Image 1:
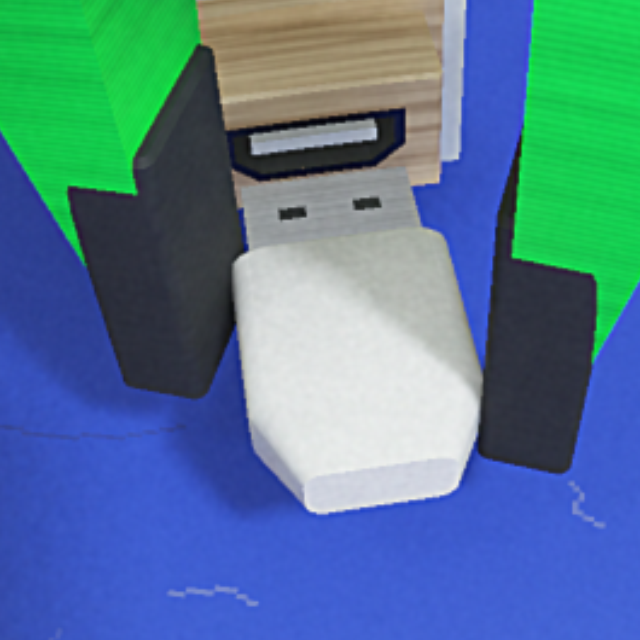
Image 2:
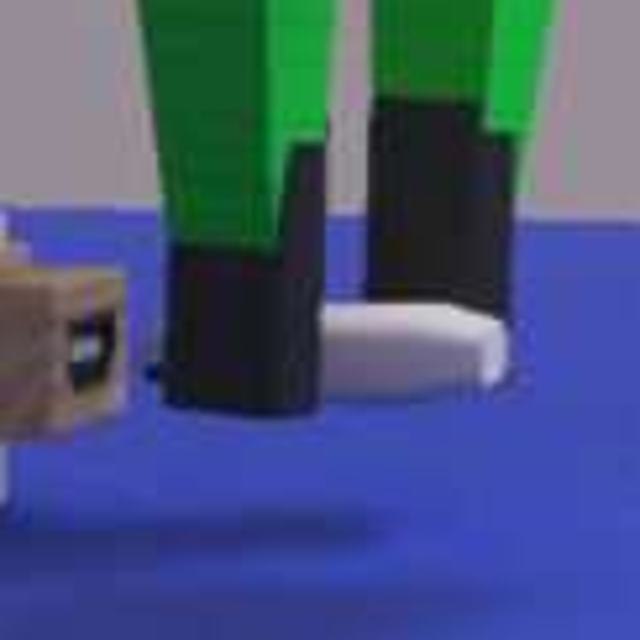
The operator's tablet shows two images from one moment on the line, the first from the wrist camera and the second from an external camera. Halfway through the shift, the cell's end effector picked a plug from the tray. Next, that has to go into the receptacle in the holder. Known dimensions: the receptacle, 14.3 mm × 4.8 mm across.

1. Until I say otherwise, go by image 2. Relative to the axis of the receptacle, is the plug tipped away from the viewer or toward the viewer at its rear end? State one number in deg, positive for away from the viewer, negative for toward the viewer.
0

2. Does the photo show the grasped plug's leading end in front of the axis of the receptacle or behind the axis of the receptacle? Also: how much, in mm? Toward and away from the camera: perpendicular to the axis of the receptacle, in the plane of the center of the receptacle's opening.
0.0 mm

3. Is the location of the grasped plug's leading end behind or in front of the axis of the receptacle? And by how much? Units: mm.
0.0 mm

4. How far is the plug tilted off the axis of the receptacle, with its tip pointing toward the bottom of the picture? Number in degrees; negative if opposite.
0

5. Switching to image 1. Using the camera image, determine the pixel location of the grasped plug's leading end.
(324, 193)

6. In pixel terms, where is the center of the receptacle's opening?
(315, 146)

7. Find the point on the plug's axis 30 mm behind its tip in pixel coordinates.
(381, 479)

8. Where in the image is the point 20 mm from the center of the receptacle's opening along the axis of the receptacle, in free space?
(347, 309)

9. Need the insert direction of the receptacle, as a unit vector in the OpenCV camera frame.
[-0.17, -0.87, 0.46]

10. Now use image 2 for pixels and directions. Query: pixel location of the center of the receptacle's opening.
(91, 351)

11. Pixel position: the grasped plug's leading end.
(159, 351)

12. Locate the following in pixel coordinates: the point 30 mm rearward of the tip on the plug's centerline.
(488, 354)

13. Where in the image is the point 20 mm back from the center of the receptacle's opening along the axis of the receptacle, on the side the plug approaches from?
(308, 353)

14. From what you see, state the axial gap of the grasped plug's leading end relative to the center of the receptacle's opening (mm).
6.3 mm

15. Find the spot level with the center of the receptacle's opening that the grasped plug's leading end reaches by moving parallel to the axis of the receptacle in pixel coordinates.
(91, 351)

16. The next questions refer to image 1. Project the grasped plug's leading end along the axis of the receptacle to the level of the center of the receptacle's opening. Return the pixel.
(315, 146)
